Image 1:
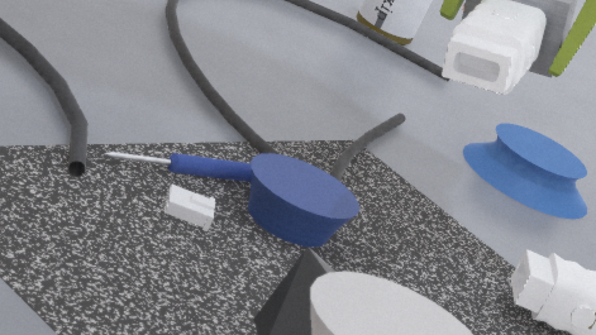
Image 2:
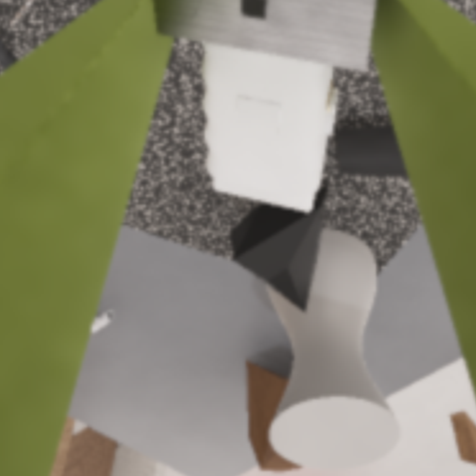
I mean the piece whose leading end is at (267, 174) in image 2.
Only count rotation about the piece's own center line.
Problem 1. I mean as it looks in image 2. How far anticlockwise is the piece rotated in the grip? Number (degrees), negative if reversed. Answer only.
-13

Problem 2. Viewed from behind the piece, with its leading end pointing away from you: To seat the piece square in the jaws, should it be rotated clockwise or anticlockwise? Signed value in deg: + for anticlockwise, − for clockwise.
13

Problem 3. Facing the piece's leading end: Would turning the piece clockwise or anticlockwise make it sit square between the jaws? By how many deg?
13° clockwise
